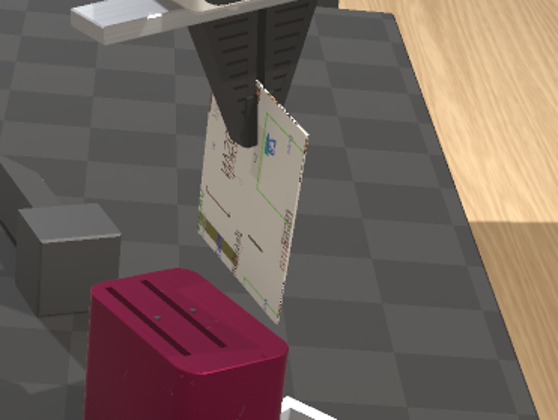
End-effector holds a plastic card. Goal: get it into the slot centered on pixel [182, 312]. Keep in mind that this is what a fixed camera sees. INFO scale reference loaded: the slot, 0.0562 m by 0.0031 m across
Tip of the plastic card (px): (236, 276)
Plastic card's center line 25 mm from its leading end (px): (243, 225)
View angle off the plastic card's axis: 46.0 degrees
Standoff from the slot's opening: 18 mm
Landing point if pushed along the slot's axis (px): (231, 320)
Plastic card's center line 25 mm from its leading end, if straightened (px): (243, 212)

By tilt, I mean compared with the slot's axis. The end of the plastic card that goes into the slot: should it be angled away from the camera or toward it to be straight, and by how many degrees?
Toward the camera, 18.0°

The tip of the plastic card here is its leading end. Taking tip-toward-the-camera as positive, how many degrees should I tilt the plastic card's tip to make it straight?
18.0 degrees

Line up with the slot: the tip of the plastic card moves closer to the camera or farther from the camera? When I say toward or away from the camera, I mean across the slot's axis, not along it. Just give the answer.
Farther

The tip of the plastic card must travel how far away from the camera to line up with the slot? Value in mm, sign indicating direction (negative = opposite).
+2
